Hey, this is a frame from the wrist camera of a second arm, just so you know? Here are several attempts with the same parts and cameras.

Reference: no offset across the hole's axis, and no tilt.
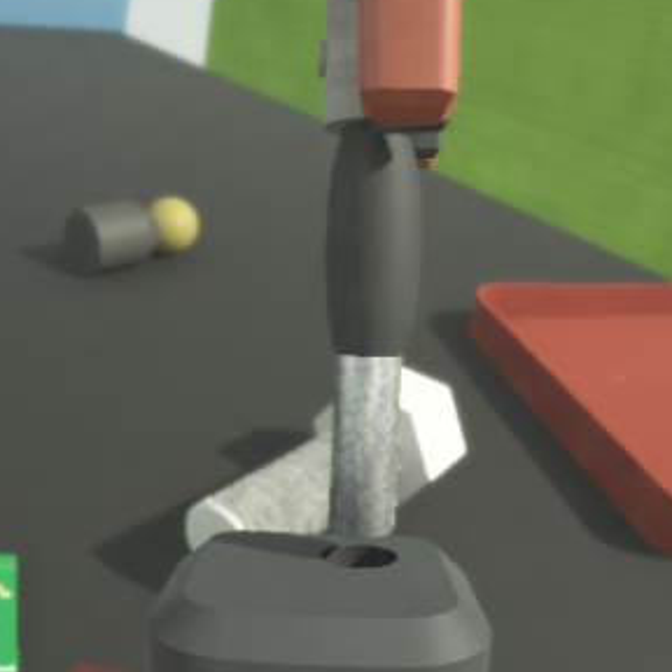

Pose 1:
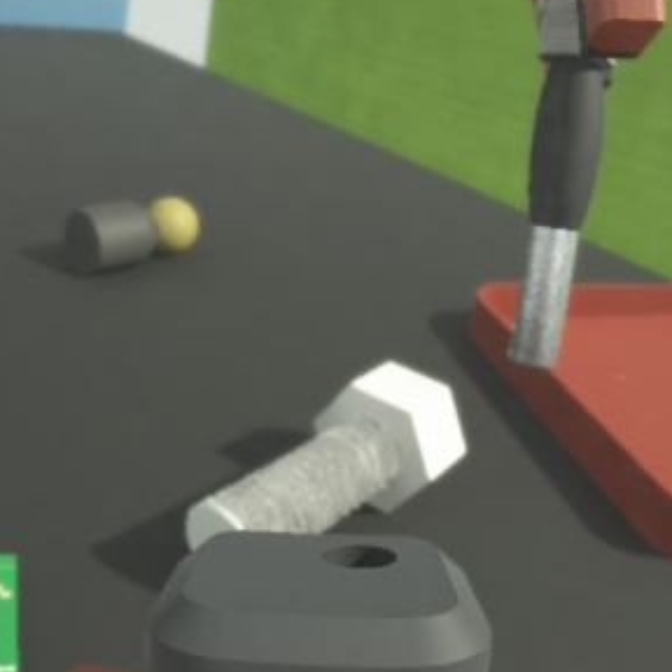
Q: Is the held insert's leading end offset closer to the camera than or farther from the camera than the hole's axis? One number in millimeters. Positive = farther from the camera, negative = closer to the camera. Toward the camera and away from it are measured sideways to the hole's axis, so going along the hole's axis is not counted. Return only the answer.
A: 22
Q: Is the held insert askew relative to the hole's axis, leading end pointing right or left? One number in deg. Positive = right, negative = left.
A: -8
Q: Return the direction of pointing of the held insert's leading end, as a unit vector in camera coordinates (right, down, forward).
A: [-0.16, 0.99, -0.05]
